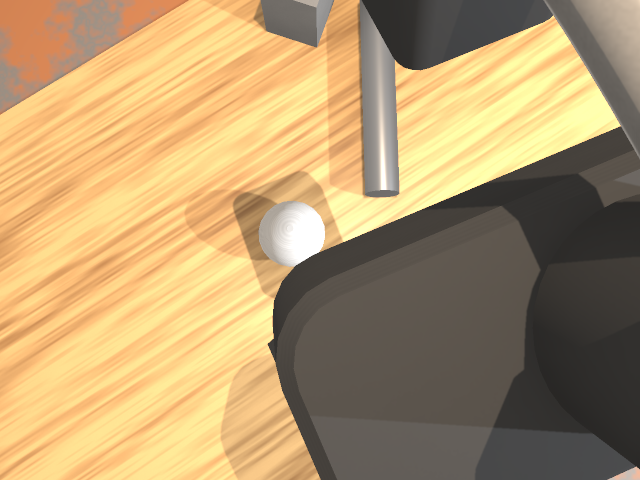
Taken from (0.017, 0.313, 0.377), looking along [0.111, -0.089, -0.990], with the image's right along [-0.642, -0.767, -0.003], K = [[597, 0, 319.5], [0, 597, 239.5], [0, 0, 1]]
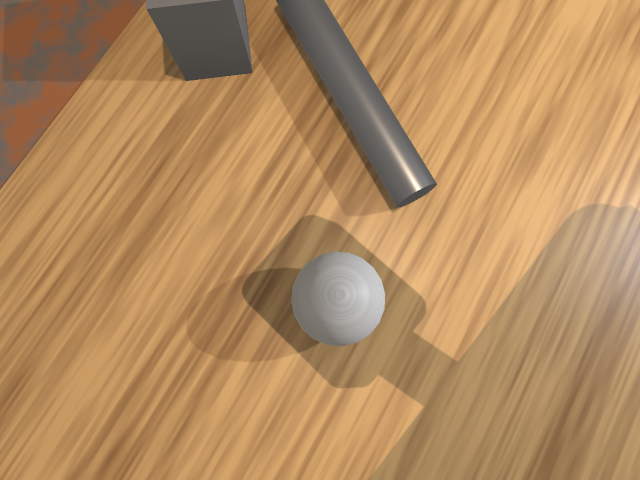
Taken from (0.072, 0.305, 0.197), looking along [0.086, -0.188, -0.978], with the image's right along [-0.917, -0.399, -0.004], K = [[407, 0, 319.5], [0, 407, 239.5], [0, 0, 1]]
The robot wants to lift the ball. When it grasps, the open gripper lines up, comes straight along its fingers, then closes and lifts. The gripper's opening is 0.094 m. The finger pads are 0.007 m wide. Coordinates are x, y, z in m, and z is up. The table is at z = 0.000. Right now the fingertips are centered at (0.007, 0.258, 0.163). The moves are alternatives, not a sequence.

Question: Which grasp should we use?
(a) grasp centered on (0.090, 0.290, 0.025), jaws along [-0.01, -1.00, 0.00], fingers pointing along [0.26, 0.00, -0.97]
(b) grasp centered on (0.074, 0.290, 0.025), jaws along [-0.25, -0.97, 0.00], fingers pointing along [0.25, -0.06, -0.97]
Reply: (b)

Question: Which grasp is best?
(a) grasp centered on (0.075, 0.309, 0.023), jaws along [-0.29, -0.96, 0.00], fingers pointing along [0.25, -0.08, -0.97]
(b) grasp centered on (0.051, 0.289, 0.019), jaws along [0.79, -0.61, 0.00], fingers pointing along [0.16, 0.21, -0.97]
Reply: (a)

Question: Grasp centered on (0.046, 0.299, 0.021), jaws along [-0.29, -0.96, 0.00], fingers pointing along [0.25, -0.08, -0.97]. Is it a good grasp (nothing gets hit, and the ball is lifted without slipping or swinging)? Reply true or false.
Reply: false

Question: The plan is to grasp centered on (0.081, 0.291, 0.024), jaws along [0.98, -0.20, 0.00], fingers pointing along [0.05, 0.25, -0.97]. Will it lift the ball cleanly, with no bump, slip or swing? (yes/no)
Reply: yes

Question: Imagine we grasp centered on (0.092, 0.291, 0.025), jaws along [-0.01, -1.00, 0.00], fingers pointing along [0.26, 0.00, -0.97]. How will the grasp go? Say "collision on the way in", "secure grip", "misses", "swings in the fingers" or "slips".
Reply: slips

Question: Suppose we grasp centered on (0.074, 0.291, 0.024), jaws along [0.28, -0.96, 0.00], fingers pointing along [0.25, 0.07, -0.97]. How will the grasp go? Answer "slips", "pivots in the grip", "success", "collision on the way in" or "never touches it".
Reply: success

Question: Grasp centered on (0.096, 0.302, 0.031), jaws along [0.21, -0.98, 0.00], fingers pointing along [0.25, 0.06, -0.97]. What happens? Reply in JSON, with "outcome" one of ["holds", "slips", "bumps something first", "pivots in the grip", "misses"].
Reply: {"outcome": "misses"}

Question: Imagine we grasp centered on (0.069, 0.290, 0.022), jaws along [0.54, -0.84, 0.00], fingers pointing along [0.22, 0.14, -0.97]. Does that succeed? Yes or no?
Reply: Yes

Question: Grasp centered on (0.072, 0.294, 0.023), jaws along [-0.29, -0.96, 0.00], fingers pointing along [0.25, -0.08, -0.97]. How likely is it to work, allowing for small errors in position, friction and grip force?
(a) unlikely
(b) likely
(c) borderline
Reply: b
